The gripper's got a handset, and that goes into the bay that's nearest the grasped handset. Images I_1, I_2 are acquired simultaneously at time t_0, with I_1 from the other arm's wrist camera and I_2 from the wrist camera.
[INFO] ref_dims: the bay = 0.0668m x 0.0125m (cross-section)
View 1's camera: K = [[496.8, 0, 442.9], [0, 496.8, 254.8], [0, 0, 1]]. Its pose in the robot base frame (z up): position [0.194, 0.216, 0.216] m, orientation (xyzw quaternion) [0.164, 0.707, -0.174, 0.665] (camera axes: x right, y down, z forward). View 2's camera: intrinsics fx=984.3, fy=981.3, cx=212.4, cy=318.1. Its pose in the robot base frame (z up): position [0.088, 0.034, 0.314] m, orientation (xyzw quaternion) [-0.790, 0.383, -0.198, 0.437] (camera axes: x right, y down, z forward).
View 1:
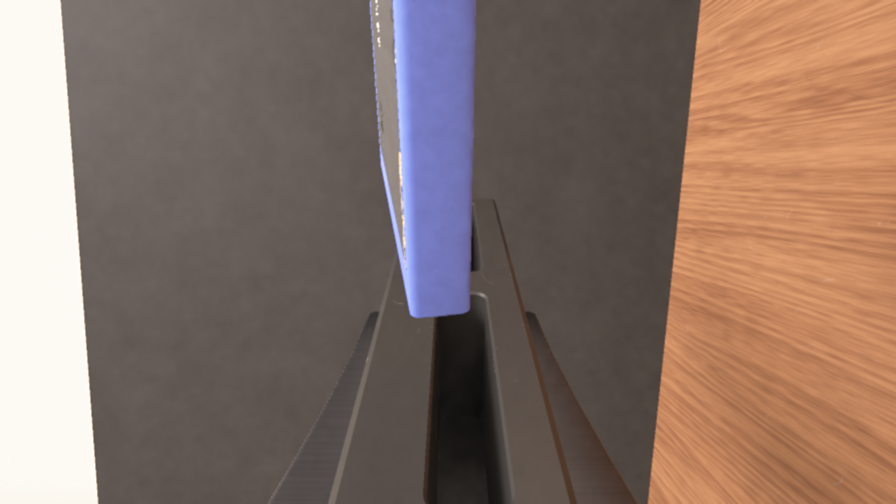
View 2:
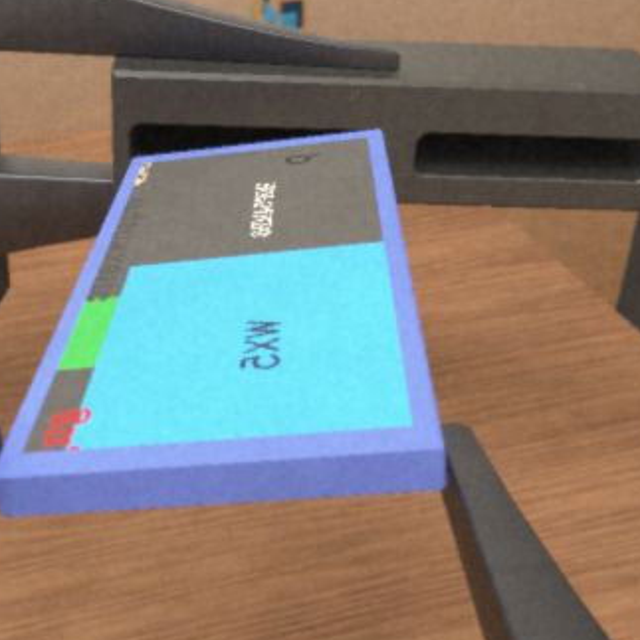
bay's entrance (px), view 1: (464, 369)
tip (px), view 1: (412, 216)
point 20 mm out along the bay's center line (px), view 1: (465, 280)
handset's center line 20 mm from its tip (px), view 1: (407, 100)
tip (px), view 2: (256, 157)
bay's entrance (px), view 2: (249, 149)
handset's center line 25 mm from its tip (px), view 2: (251, 196)
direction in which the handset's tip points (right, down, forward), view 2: [0.09, -0.49, 0.87]
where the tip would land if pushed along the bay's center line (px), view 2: (251, 116)
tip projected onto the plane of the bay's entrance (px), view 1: (417, 368)
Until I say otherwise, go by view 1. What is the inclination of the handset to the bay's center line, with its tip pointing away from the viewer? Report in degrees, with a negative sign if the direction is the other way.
5
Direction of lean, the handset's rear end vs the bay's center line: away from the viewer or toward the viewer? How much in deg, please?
5° toward
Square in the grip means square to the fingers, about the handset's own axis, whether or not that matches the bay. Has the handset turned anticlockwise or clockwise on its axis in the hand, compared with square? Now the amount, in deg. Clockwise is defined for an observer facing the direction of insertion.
8° anticlockwise
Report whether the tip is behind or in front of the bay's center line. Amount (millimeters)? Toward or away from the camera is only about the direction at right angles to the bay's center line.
0.4 mm behind
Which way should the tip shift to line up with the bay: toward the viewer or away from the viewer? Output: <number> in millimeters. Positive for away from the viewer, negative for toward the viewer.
-0.4
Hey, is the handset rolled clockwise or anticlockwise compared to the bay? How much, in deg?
11° anticlockwise
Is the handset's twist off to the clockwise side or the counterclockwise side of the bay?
counterclockwise
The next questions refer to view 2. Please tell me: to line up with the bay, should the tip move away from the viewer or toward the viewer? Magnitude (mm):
9.3 mm away
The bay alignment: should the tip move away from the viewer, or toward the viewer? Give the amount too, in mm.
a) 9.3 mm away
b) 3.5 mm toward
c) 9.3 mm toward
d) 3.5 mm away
a
